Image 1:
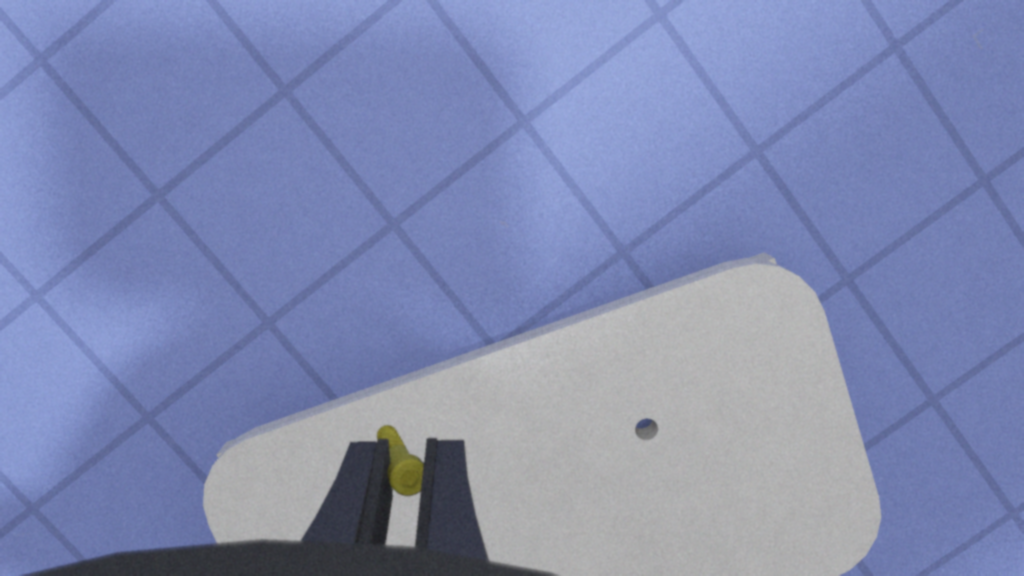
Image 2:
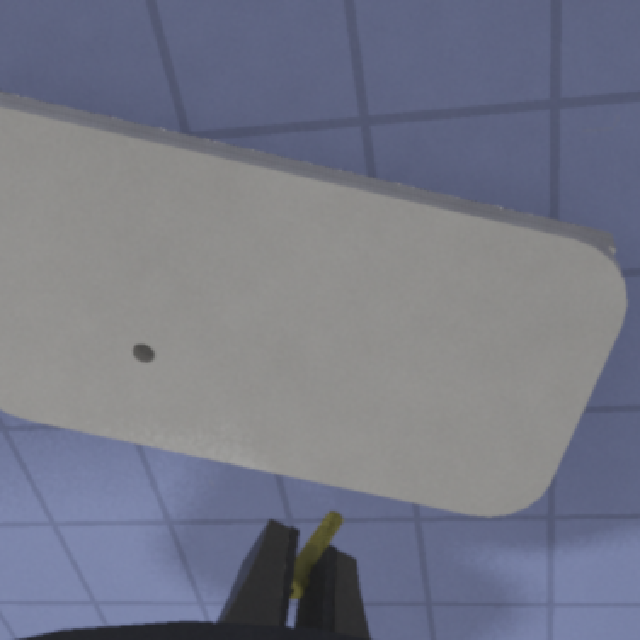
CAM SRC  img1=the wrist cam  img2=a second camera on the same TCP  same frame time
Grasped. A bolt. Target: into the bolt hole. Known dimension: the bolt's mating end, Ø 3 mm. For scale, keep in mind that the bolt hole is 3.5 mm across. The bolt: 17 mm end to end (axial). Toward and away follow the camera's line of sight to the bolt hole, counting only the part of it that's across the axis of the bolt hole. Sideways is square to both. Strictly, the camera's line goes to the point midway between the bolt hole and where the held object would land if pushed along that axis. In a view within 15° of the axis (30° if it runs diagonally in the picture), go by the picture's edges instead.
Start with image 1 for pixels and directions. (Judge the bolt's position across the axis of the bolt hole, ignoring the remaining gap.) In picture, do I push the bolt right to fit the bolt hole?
Yes
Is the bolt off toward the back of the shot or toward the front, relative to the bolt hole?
Toward the front
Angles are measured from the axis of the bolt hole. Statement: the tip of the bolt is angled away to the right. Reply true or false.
false
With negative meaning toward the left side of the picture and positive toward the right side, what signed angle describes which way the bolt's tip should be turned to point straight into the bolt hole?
+16°
